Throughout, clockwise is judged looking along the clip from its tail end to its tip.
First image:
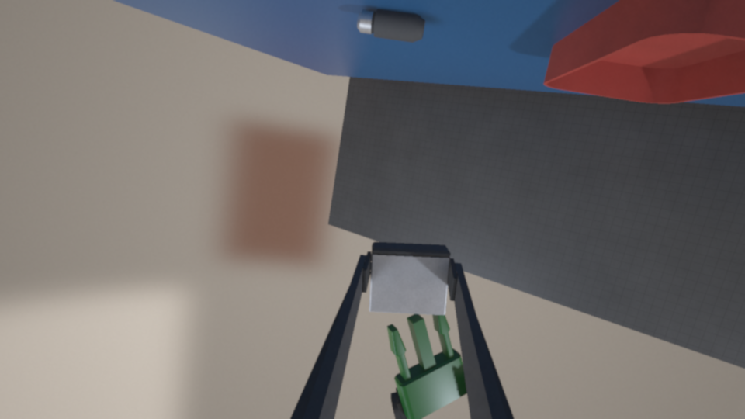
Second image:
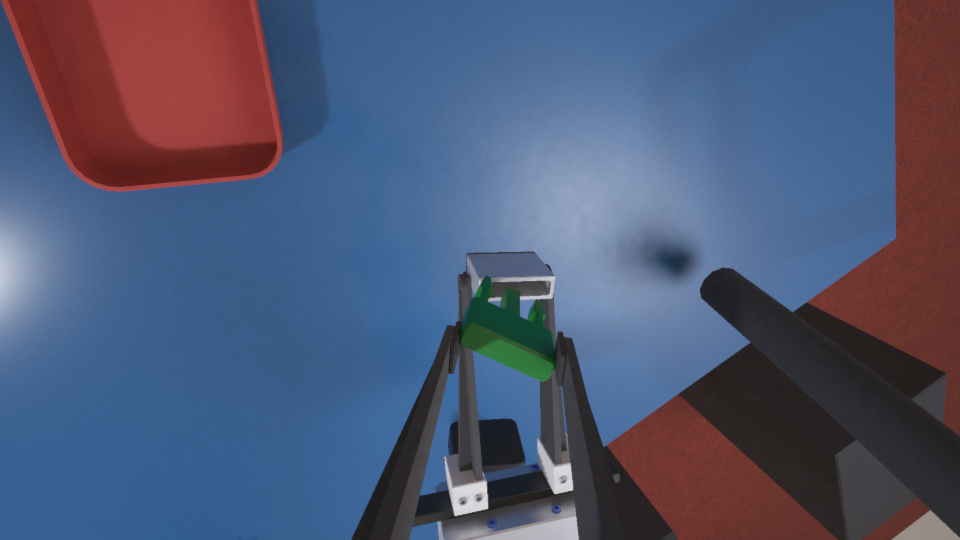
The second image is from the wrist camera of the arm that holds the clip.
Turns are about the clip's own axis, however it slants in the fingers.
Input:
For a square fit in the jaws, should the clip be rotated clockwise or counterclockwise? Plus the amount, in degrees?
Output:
21° counterclockwise
